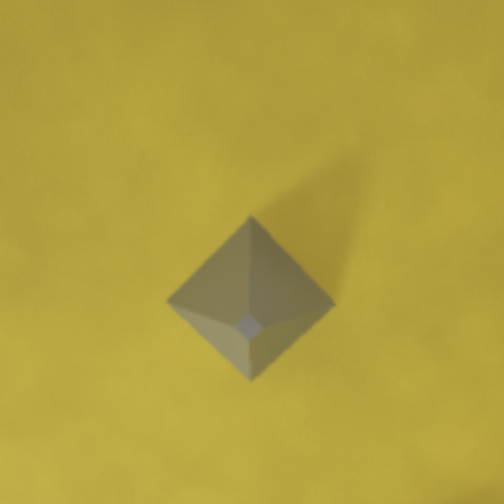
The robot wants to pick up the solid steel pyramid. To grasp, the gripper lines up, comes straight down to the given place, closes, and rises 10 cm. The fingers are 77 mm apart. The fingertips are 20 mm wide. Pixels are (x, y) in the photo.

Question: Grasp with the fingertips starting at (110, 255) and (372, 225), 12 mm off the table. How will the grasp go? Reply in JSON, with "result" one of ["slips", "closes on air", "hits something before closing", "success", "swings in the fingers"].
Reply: {"result": "slips"}
